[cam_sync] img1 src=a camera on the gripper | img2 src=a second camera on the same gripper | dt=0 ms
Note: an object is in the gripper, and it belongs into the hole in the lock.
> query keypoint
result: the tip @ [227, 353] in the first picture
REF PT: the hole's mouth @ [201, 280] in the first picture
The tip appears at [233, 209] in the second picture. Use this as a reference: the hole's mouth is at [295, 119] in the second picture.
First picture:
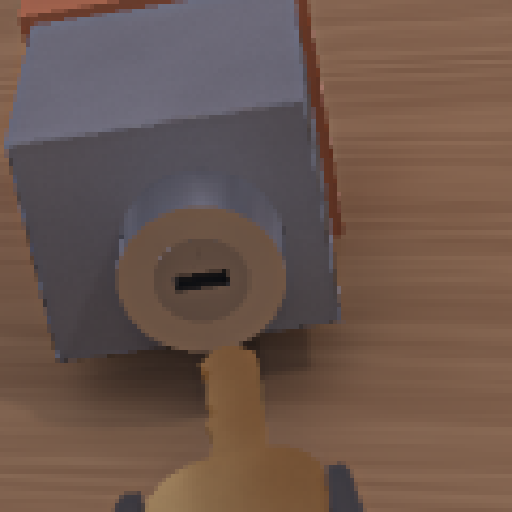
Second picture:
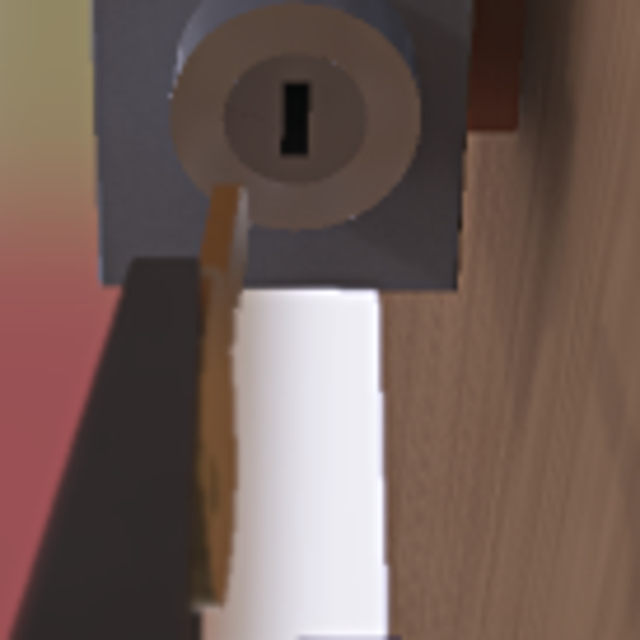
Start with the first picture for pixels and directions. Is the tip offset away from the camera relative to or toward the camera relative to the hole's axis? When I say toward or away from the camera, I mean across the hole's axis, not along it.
toward
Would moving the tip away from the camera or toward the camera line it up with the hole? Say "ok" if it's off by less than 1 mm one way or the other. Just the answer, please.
away
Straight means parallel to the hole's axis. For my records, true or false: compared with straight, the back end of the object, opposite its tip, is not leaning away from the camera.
True
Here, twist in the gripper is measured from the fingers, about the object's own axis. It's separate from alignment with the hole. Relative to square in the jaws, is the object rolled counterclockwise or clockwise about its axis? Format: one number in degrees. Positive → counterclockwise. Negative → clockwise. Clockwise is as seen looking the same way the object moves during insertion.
4
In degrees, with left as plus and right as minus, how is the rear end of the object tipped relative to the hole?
-2°
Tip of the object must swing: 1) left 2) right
2
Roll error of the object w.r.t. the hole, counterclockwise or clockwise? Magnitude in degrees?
4° counterclockwise
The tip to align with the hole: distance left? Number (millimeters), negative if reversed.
3
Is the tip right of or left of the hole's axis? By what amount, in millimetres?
3 mm right
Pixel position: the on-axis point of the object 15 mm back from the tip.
[232, 424]
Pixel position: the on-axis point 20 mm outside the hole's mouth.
[201, 365]
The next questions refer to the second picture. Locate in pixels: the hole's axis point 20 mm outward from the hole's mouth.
[293, 224]
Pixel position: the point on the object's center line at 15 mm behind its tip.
[218, 301]
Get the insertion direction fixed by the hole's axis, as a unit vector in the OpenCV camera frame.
[-0.03, -0.42, 0.91]
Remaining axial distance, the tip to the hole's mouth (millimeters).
25 mm
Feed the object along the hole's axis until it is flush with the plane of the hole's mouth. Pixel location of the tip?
[244, 77]
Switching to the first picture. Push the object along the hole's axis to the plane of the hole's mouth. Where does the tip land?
[225, 246]
